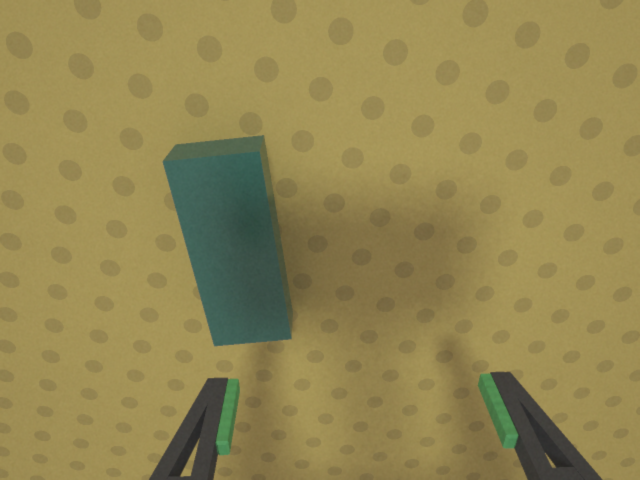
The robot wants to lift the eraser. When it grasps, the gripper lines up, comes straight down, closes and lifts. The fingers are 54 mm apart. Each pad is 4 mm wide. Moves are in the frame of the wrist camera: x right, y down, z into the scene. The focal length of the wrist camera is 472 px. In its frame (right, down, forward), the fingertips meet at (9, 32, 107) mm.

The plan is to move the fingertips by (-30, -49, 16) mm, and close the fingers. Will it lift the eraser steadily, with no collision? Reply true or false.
true

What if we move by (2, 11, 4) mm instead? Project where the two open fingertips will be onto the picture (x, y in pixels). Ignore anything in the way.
(251, 423) and (480, 418)
